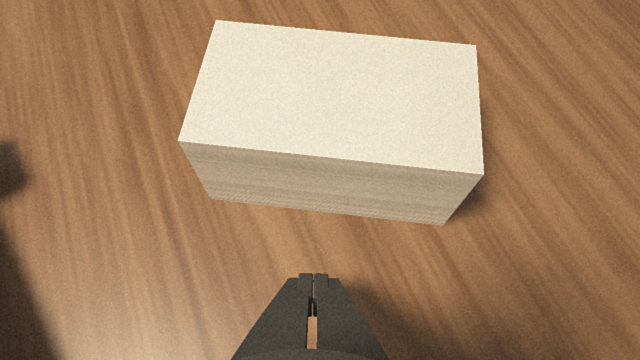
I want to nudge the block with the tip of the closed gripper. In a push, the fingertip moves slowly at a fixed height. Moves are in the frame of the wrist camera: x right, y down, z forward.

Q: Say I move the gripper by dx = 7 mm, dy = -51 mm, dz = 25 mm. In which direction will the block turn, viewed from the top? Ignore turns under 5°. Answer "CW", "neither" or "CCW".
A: neither

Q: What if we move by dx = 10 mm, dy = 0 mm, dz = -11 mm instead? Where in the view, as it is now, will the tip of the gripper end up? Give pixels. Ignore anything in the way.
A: (342, 289)
